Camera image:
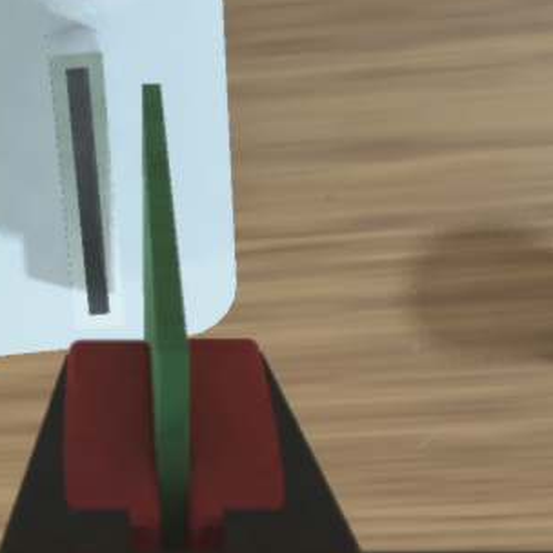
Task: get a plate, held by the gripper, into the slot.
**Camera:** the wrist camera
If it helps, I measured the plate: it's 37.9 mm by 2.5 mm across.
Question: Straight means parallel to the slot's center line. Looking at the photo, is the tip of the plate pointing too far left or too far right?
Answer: It's pointing too far right.
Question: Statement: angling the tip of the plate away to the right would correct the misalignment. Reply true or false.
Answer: false
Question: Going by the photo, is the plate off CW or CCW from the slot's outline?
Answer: It's off 4° CW.
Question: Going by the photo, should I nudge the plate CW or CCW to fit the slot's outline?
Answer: Nudge it 4° CCW.
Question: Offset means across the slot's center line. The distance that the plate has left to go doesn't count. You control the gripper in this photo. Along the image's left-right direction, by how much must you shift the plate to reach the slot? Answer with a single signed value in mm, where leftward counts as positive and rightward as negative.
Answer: +8.1 mm
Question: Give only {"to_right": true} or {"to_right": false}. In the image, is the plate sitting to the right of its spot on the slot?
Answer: {"to_right": true}
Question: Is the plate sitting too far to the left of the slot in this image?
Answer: No
